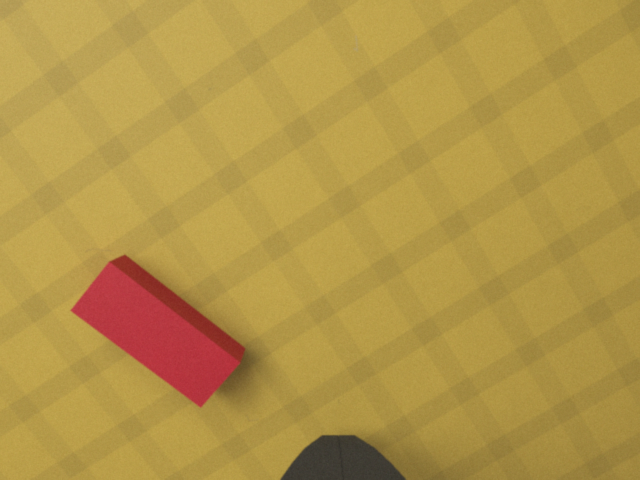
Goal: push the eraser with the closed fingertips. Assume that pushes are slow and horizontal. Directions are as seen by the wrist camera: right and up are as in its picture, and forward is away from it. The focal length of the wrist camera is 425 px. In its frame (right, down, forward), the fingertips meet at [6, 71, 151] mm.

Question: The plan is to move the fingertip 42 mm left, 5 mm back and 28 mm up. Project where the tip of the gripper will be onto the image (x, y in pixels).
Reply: [216, 363]

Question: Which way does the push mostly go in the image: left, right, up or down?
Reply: left

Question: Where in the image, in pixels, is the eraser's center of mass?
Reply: [162, 330]

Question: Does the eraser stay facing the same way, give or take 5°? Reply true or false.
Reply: true
